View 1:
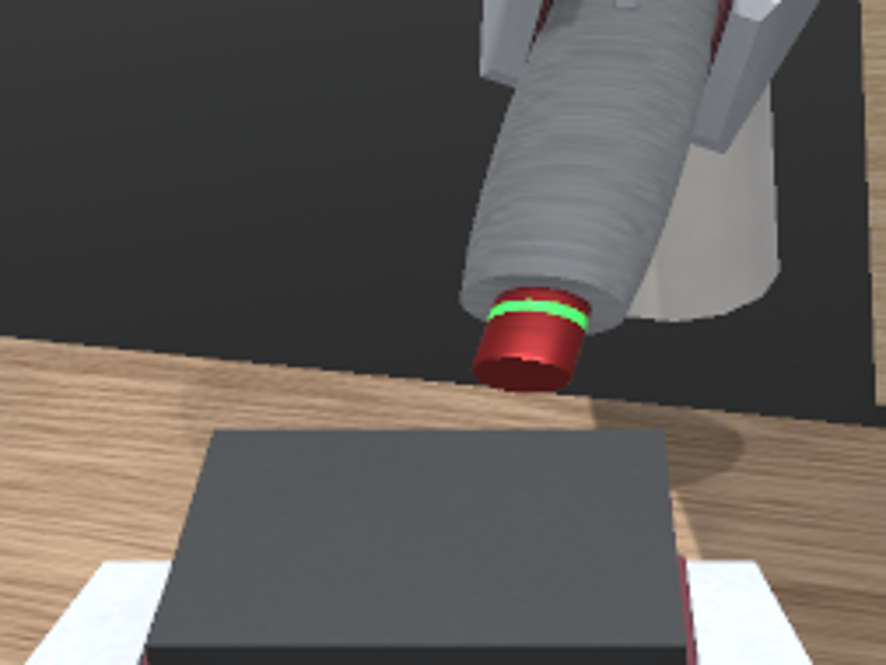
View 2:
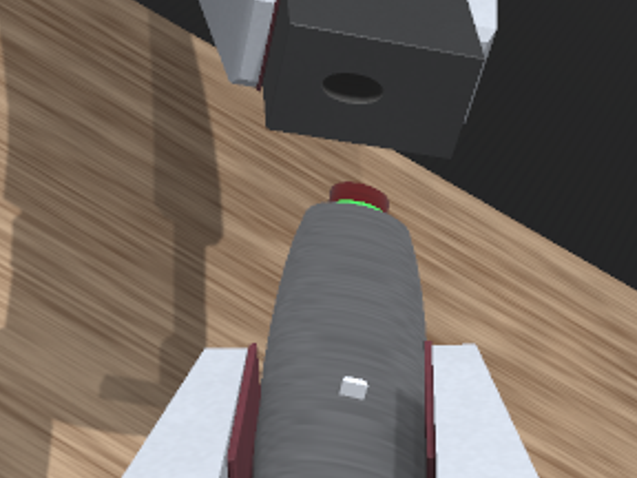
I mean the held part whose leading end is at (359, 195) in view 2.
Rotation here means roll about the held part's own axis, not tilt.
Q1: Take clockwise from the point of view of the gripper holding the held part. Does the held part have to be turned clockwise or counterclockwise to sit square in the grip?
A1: Counterclockwise

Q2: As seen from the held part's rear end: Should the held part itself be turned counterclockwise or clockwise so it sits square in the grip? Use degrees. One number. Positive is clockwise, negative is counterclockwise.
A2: -15

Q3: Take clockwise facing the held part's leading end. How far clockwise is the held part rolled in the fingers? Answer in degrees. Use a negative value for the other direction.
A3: -15

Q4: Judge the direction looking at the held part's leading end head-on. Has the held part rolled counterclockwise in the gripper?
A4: Yes
